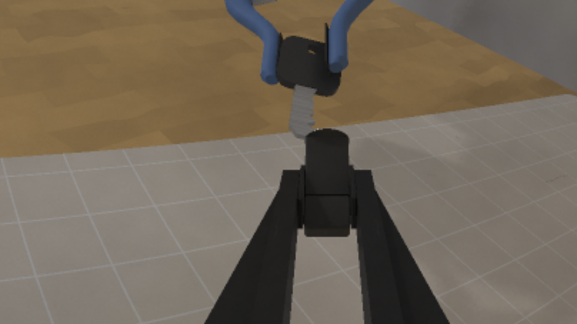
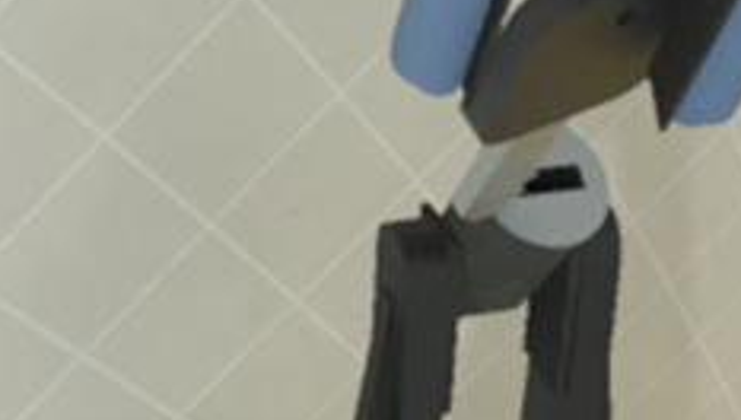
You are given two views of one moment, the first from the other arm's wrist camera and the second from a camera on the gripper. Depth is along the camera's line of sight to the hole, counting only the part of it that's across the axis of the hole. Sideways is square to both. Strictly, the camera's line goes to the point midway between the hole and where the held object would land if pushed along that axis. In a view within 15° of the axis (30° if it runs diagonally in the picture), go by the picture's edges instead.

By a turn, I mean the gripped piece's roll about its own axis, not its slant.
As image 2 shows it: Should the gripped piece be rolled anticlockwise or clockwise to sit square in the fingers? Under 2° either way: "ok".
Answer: clockwise
